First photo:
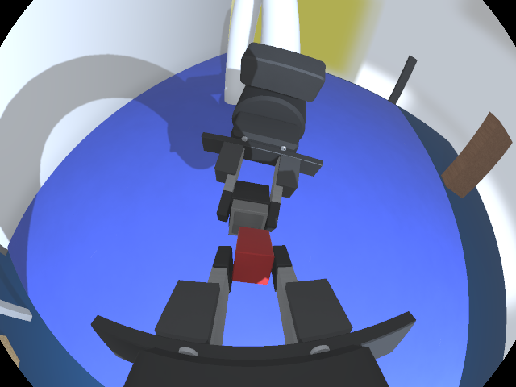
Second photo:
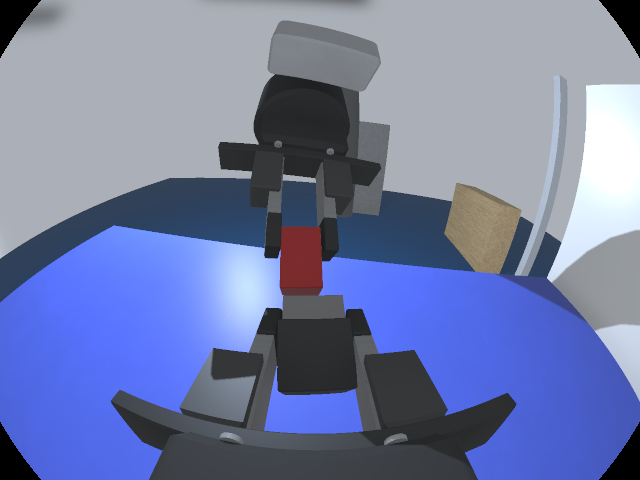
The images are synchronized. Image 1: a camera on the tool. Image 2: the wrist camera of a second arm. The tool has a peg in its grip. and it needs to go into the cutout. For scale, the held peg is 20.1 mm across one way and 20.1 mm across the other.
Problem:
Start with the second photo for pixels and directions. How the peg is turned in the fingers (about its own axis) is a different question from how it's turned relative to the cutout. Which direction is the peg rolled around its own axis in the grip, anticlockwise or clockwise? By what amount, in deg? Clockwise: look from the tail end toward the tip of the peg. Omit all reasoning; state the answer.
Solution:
9.0 degrees clockwise
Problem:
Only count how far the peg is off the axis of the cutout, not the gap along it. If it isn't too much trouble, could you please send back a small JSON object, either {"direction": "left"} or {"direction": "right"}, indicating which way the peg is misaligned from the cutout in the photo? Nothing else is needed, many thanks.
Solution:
{"direction": "left"}
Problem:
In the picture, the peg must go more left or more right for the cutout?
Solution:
More right
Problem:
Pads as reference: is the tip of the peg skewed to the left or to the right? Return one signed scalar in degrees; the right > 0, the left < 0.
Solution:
0.0
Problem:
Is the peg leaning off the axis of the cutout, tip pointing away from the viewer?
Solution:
Yes
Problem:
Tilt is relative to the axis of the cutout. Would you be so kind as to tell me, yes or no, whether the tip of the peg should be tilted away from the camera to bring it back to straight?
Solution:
No
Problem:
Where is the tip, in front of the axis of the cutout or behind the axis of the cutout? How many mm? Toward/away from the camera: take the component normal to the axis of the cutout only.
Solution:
4.7 mm behind
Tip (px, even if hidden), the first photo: (252, 241)
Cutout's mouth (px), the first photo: (247, 225)
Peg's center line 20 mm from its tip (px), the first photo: (252, 257)
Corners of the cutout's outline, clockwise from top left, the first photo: (234, 211), (264, 215), (258, 237), (231, 233)
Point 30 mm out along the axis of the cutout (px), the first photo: (243, 257)
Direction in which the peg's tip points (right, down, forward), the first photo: [-0.03, -0.23, 0.97]
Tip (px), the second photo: (301, 292)
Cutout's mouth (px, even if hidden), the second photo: (311, 307)
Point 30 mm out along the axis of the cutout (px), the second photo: (309, 255)
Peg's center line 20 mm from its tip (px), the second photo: (300, 254)
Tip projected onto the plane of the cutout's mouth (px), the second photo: (301, 311)
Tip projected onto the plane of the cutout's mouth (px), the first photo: (252, 231)
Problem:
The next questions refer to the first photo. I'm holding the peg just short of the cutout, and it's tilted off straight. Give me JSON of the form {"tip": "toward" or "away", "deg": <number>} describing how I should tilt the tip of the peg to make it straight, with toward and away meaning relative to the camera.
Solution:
{"tip": "toward", "deg": 16.7}
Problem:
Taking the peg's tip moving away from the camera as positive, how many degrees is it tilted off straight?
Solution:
16.7°
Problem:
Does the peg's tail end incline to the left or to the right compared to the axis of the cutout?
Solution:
Right
